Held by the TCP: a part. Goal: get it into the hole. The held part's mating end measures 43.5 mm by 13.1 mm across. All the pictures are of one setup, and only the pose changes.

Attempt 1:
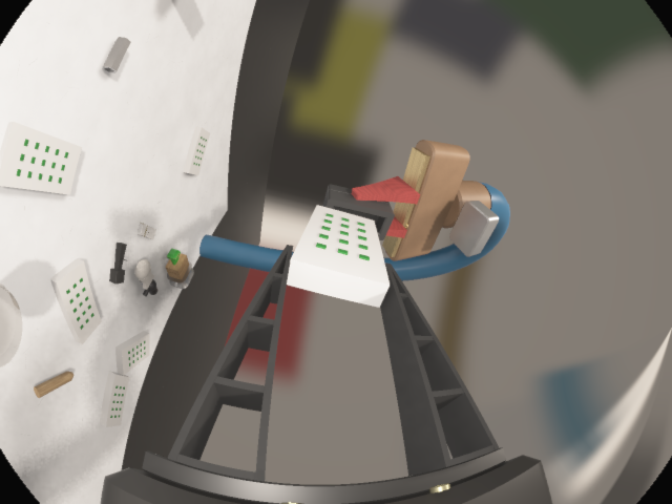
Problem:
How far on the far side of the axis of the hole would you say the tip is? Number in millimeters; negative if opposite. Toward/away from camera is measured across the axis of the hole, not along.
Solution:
-19.8
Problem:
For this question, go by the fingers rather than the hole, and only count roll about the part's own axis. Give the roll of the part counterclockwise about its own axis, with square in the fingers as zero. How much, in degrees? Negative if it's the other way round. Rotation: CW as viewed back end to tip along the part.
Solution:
-1
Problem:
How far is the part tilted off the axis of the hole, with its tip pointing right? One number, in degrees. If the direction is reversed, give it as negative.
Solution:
3
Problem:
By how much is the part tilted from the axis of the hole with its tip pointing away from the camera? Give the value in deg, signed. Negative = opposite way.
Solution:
13
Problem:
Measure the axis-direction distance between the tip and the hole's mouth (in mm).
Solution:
28.0

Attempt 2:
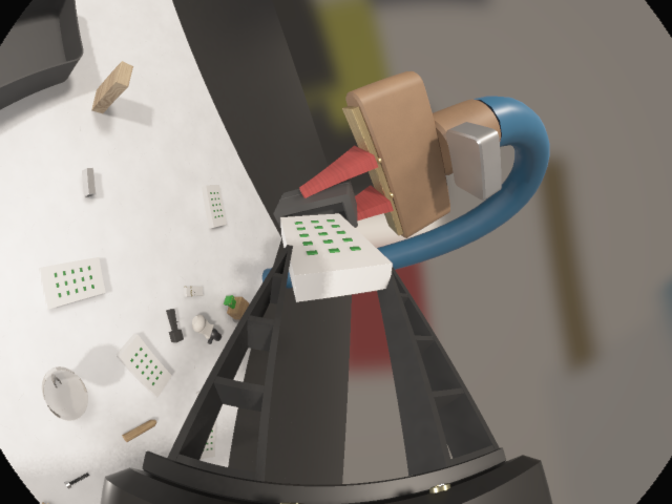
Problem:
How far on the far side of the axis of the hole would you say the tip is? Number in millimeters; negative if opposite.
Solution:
-1.1
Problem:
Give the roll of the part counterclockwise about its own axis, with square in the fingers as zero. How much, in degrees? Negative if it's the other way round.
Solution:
13
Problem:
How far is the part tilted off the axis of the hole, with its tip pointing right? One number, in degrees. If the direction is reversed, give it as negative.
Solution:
-14
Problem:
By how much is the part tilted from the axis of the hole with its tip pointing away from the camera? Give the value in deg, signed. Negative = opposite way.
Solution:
21
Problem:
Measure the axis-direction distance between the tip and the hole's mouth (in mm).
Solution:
8.7

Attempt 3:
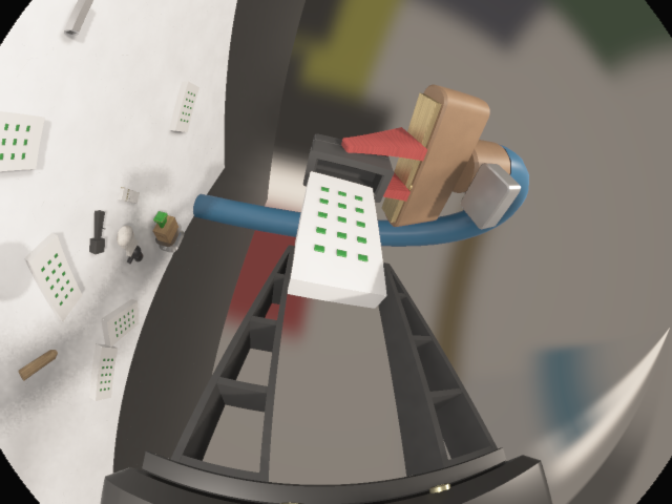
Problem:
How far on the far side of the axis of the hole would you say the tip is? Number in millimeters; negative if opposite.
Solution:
1.7
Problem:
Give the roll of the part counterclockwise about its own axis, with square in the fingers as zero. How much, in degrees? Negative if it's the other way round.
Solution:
-2
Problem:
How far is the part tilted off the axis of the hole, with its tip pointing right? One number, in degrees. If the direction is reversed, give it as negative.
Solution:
0
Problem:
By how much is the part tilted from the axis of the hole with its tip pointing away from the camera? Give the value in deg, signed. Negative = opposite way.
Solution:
0
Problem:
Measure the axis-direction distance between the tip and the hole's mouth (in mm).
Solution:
9.2
